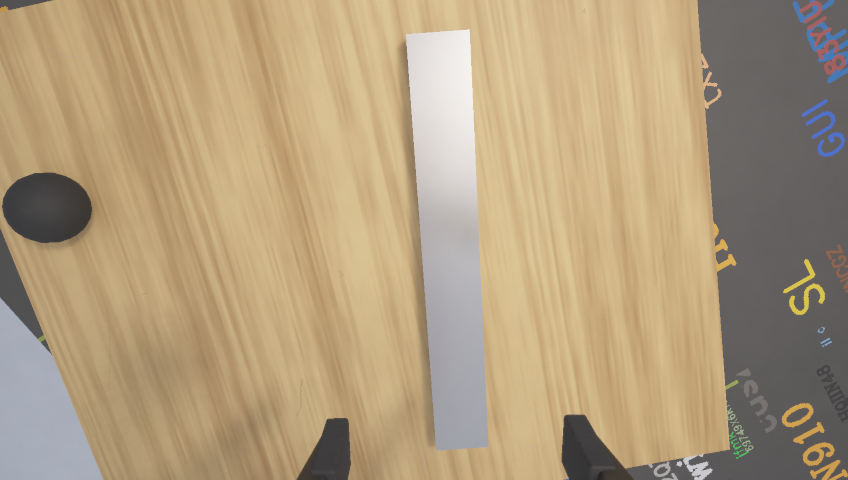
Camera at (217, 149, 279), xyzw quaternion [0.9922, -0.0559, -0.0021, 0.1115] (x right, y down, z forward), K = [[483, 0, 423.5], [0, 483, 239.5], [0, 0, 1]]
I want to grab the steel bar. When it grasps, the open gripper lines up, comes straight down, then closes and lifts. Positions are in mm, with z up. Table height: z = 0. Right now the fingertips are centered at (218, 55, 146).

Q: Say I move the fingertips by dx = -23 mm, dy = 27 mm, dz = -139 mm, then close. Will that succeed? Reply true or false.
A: false

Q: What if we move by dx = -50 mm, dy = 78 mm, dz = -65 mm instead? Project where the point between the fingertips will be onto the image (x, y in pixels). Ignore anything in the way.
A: (305, 186)

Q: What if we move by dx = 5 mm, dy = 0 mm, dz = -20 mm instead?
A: (465, 403)
